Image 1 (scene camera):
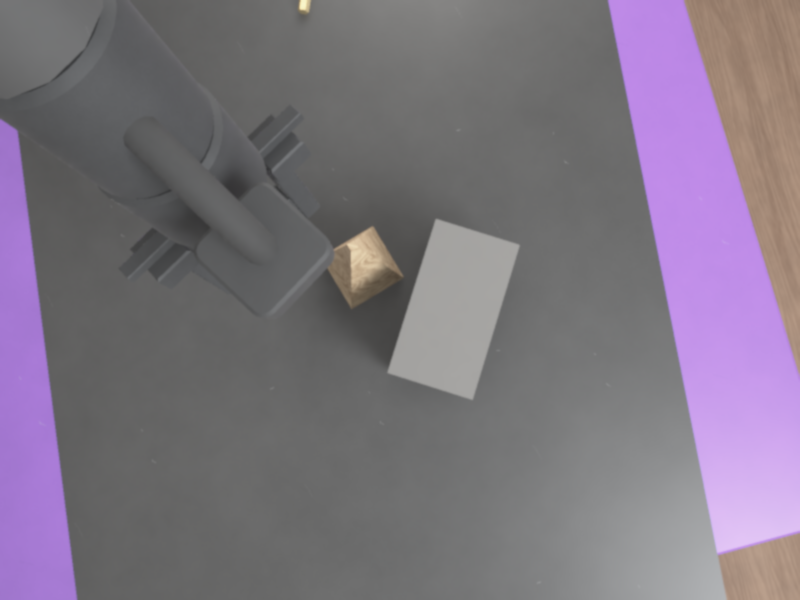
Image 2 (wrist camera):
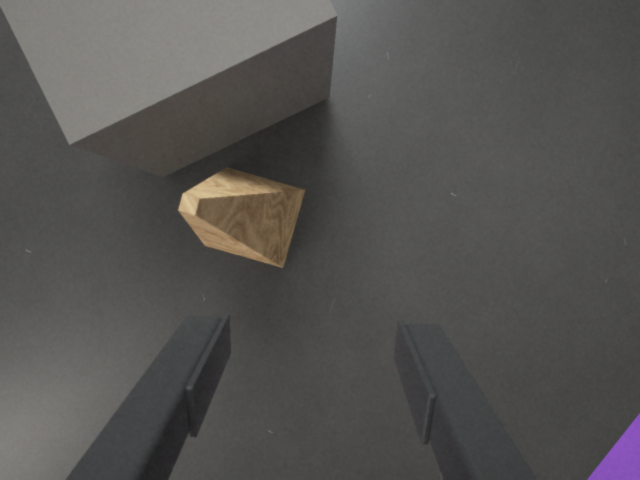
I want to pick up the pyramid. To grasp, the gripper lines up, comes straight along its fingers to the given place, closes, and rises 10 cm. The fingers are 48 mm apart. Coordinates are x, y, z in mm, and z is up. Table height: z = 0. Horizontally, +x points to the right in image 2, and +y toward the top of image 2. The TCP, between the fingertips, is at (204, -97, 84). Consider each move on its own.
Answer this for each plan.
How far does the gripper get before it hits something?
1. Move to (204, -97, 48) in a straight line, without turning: All the way
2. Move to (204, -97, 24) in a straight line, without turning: All the way
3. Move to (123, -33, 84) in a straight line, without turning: About 64 mm
